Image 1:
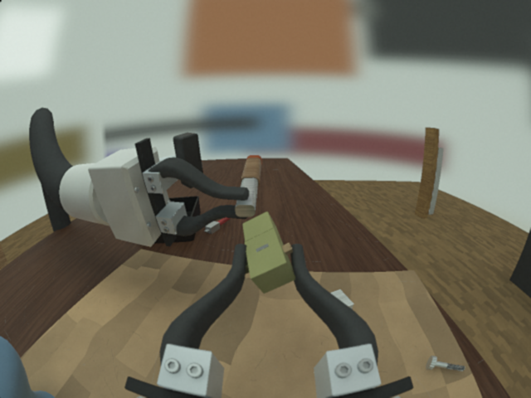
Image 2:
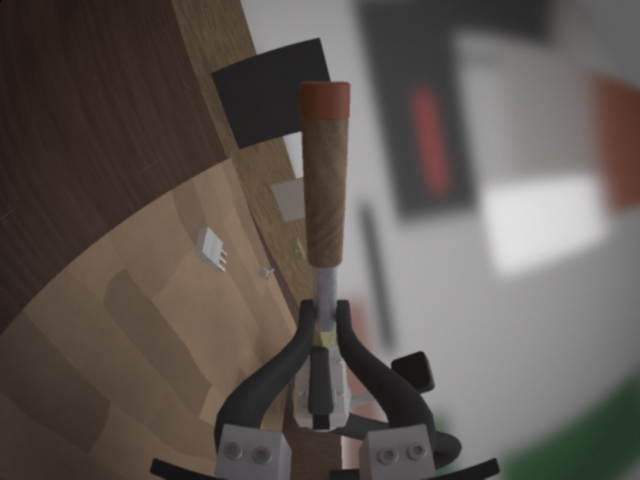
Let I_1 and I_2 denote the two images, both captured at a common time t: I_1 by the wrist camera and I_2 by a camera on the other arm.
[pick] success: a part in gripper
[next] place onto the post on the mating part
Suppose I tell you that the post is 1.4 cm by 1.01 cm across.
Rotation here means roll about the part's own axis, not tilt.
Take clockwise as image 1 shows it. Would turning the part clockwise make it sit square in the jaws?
yes
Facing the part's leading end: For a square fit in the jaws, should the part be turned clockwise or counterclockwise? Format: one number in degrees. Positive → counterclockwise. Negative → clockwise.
25.1
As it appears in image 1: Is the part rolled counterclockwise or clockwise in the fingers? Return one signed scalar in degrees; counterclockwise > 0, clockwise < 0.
25.1
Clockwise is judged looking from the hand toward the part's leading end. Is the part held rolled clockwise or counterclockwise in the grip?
counterclockwise
